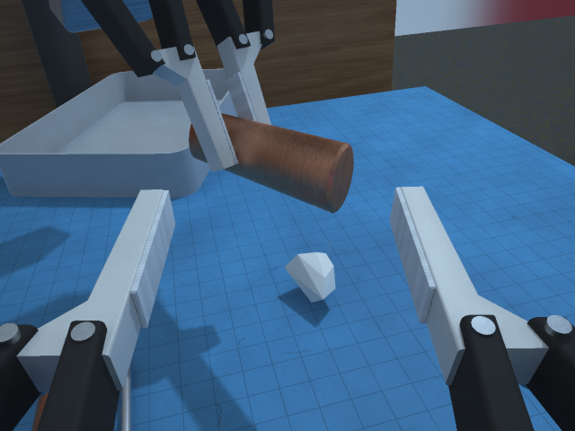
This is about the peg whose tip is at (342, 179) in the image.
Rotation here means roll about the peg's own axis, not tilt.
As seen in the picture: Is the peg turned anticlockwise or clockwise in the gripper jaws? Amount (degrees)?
clockwise, 21°
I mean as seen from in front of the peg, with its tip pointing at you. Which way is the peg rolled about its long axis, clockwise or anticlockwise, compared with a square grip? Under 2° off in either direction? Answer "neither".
clockwise
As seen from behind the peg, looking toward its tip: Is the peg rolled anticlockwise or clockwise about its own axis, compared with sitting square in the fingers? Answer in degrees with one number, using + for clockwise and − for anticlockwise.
-21
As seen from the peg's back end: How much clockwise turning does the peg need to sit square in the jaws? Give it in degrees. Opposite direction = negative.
21
